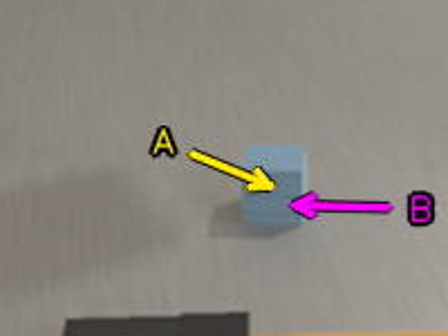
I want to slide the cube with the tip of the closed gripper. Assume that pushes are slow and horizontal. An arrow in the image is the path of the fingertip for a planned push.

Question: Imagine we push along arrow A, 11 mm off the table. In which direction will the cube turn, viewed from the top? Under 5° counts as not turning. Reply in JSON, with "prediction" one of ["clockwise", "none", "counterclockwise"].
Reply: {"prediction": "clockwise"}
